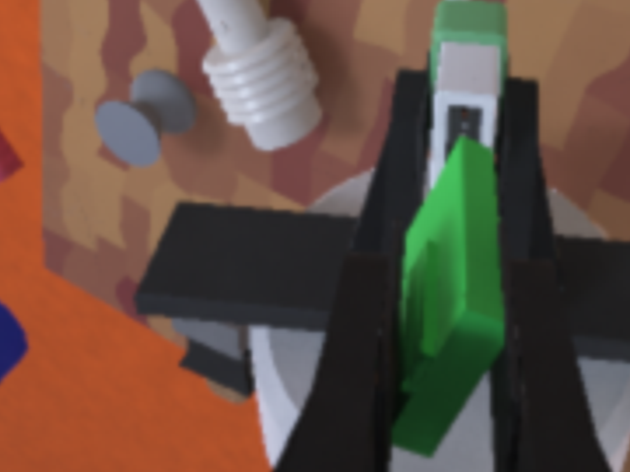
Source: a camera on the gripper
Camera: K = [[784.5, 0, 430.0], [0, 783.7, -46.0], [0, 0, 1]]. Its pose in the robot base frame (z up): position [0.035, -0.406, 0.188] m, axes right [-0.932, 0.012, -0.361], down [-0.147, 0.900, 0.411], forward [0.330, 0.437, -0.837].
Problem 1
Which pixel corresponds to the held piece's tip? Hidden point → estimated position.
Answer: (448, 192)
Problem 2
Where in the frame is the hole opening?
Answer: (462, 154)
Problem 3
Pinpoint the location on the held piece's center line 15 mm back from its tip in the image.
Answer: (447, 278)
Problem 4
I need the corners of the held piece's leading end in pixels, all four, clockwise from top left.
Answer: (460, 134), (493, 147), (437, 246), (405, 234)
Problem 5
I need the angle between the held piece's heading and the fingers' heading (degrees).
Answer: 0
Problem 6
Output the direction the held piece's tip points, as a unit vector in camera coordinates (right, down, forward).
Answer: [0.03, -0.35, 0.94]
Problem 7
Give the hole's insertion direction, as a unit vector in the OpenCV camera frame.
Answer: [0.08, -0.46, 0.88]
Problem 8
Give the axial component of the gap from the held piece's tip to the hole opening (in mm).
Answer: 11.8
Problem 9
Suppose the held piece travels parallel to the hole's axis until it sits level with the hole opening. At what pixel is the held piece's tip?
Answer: (453, 131)
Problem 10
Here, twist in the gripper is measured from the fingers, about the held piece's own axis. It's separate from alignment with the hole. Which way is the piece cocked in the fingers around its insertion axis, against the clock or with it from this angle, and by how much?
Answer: With the clock, 23°
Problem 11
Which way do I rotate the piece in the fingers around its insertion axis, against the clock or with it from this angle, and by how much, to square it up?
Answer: Against the clock, 23°
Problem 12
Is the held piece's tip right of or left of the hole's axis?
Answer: Left
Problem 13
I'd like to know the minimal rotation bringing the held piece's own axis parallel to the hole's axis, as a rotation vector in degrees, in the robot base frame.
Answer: [-7, 3, -2]
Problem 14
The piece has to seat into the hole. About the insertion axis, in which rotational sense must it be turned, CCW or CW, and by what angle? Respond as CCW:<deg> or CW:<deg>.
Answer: CCW:22
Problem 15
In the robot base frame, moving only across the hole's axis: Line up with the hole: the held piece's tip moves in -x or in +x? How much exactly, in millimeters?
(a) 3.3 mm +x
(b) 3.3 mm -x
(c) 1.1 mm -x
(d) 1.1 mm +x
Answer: c
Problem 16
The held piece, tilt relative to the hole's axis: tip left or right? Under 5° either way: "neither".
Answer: neither
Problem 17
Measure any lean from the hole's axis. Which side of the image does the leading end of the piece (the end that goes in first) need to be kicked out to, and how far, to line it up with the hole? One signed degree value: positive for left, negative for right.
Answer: -3°
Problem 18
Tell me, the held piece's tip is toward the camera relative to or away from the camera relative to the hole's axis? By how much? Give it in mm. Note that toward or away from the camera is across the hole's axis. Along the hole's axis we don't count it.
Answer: 4.1 mm toward
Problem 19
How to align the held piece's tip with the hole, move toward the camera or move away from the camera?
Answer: Away
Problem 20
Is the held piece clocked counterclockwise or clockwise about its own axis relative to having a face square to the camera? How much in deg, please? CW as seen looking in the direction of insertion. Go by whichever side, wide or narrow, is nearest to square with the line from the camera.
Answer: 24° clockwise
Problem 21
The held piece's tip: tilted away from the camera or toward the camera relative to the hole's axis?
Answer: Away
